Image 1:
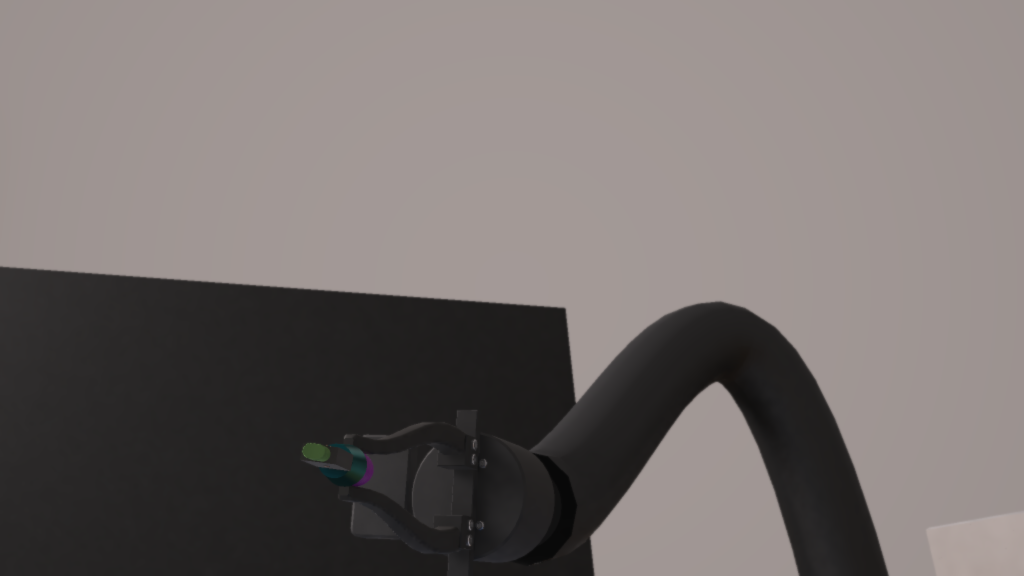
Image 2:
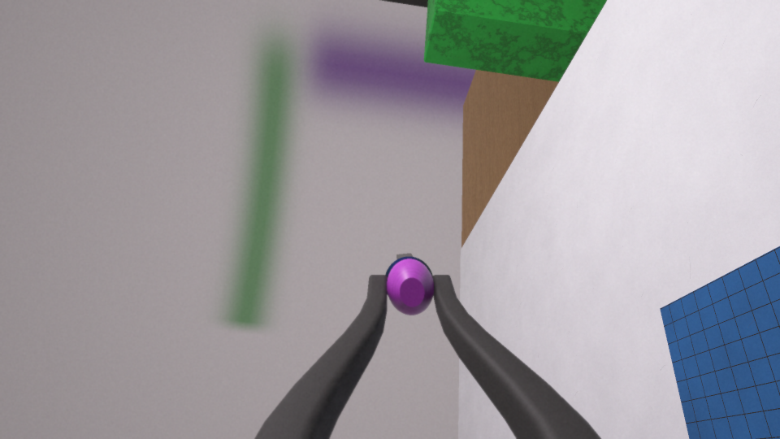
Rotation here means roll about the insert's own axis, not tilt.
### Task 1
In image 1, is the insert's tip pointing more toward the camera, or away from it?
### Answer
toward
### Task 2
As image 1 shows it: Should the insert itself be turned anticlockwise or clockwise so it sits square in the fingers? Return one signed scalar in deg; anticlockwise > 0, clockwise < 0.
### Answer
6
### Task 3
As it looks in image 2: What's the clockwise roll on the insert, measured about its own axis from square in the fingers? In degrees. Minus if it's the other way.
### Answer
-6
